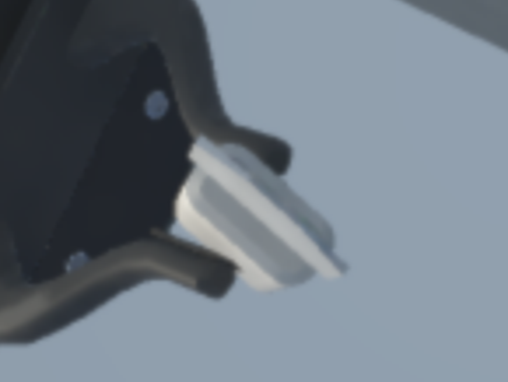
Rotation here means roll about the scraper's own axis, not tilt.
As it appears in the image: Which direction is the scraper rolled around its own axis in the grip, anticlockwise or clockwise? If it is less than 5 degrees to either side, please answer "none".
Clockwise
